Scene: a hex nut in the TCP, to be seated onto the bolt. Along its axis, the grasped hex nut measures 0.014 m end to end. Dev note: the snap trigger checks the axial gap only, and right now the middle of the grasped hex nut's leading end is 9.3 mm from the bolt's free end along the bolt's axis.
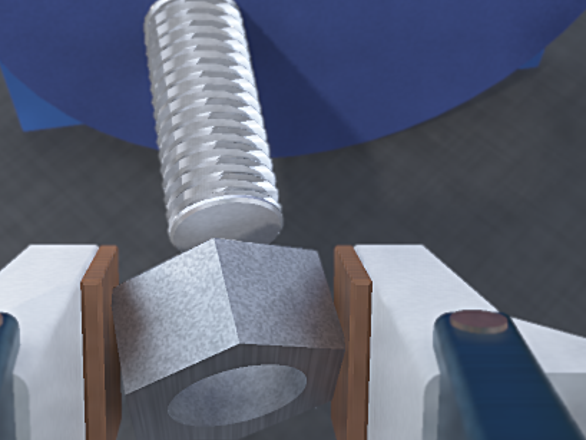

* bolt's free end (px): (227, 232)
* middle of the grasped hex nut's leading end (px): (214, 297)
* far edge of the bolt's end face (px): (230, 259)
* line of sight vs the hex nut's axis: 62.4°
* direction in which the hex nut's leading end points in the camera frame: [-0.21, -0.80, 0.57]
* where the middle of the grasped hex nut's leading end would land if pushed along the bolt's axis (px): (205, 235)
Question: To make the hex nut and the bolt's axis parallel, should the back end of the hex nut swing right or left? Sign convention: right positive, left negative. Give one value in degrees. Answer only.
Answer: -4.3
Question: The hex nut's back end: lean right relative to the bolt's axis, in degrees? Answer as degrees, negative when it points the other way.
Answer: +4.3
